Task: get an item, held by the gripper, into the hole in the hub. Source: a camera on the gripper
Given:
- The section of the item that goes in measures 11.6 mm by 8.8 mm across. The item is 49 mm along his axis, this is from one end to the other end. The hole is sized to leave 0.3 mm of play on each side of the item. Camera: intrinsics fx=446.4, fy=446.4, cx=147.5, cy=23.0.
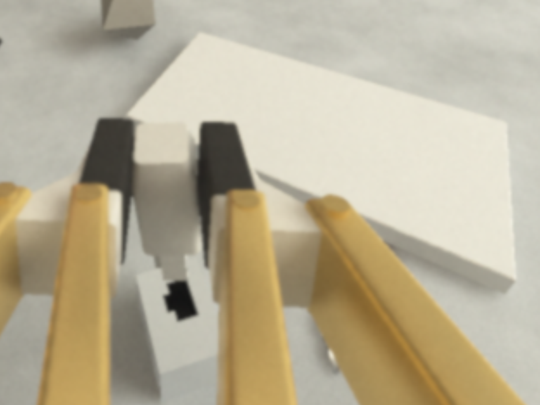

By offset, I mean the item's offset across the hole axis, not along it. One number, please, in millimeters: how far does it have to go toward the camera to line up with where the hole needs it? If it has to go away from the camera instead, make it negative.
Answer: -4 mm
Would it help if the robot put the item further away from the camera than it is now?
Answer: Yes
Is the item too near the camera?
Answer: Yes
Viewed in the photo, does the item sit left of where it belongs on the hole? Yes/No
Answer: Yes
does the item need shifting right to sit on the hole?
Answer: yes
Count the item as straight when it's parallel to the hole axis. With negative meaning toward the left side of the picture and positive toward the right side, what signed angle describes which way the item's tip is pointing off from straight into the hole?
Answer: +3°
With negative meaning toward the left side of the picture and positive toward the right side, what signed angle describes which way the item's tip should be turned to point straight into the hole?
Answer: -3°
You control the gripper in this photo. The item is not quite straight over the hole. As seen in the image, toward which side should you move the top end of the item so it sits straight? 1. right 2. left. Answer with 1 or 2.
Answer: 1
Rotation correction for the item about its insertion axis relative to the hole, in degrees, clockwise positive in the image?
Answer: -17
